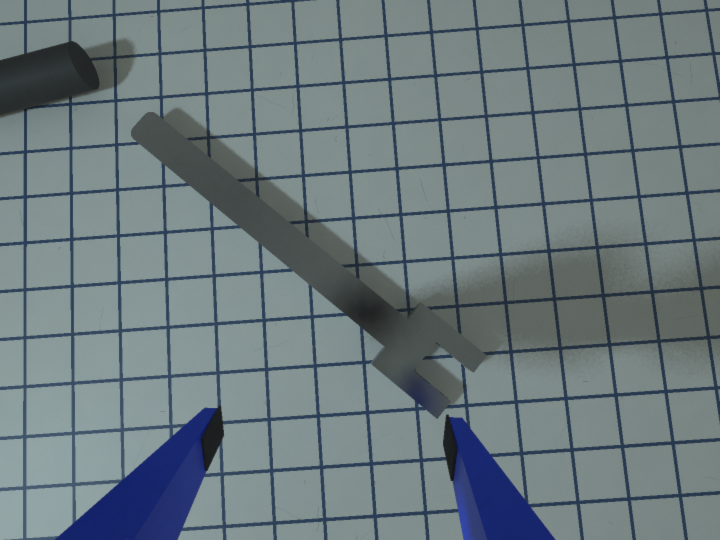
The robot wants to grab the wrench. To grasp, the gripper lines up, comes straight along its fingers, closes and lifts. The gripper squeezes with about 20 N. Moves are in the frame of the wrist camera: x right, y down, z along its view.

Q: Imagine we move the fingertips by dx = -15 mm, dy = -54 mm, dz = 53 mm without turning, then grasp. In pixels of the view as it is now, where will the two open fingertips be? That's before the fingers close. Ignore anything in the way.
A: [227, 260] and [388, 265]

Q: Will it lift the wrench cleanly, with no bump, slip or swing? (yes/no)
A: no

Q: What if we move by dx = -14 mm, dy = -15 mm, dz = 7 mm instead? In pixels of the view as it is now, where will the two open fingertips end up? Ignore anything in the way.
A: [188, 370] and [399, 378]

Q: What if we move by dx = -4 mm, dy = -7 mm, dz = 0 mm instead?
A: [211, 399] and [432, 407]

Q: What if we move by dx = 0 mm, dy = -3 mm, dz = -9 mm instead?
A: [213, 421] and [450, 430]

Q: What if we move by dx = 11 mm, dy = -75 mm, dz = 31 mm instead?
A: [275, 206] and [457, 211]

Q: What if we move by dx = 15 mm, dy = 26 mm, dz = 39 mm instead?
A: [287, 448] and [460, 455]

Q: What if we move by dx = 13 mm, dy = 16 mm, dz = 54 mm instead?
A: [289, 413] and [448, 419]

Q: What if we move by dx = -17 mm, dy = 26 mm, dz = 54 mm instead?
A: [225, 434] and [384, 441]
